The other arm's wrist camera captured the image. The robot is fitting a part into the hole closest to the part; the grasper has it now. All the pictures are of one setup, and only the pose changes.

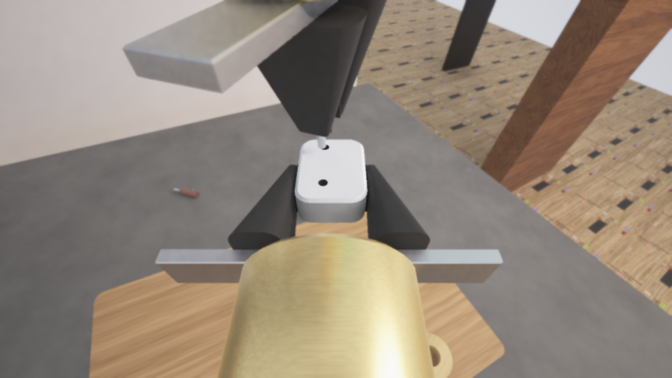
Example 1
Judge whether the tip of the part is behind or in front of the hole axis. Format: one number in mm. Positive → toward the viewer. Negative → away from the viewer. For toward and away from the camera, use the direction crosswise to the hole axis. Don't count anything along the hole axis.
3.8
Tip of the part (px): (321, 146)
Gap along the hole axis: 3.9 mm

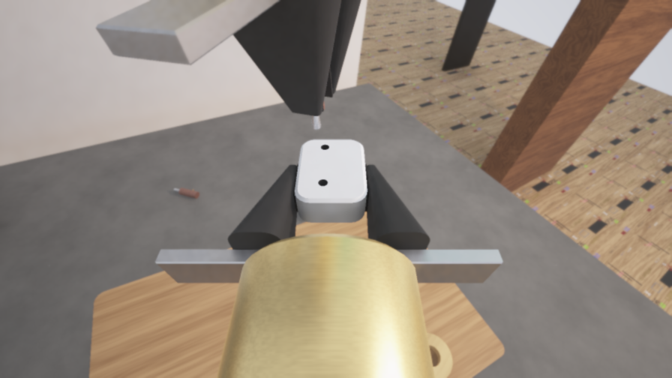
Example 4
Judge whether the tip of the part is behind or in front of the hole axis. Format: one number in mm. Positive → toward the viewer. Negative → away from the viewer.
-4.2
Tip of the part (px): (316, 127)
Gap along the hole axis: 9.7 mm

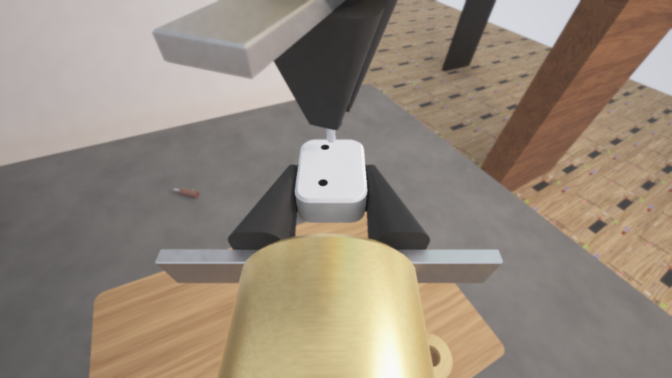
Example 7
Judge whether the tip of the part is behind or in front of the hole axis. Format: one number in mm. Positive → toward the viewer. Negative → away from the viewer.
1.8
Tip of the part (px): (331, 140)
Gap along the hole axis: 5.7 mm

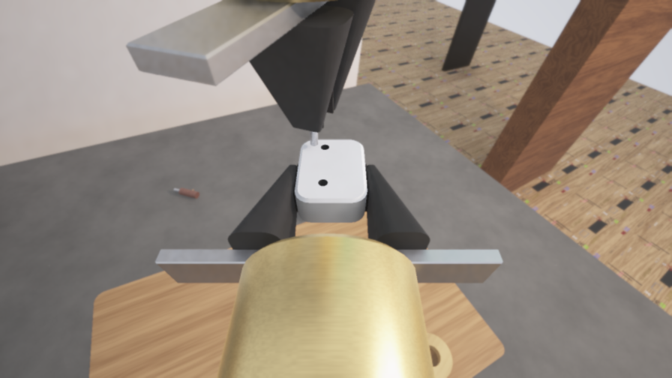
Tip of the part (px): (314, 144)
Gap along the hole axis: 2.1 mm

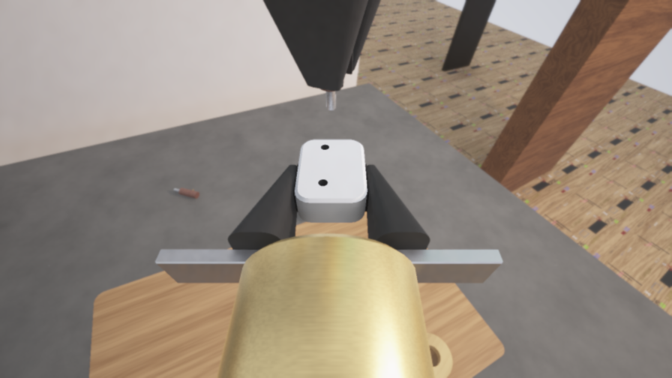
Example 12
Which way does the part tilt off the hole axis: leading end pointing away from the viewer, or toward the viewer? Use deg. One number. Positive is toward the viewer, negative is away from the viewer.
0
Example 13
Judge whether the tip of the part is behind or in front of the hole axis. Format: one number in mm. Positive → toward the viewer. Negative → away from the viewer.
1.1
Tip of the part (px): (331, 108)
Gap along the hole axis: 23.4 mm

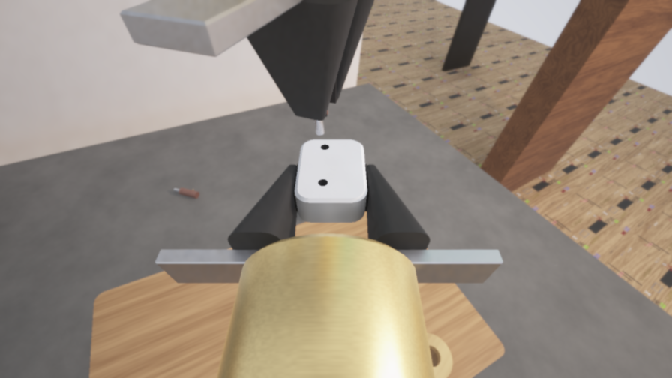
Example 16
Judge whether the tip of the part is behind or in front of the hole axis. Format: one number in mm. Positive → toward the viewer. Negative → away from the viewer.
-2.0
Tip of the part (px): (320, 133)
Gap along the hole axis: 7.5 mm

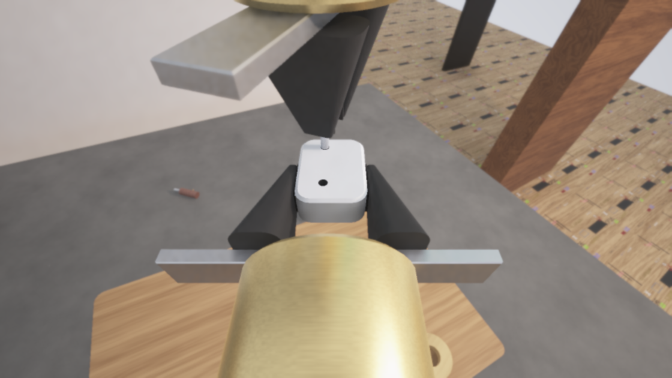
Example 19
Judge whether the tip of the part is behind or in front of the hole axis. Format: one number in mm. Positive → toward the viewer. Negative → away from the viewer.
0.0
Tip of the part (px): (325, 147)
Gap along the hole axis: 0.2 mm

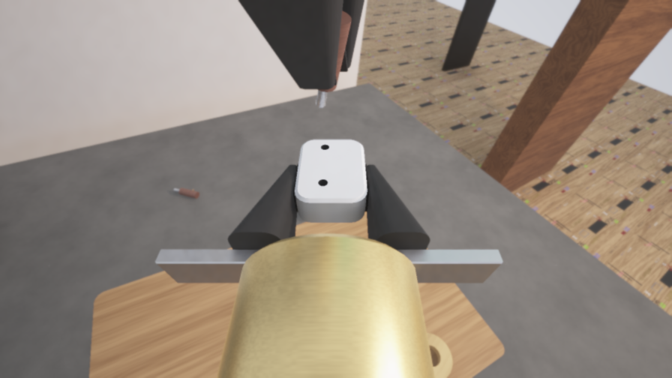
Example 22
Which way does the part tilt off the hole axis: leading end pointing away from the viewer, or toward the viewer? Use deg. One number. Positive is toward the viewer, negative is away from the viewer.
-9
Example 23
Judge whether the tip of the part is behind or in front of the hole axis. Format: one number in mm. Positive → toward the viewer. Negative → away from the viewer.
2.9
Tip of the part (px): (320, 104)
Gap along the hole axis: 26.3 mm
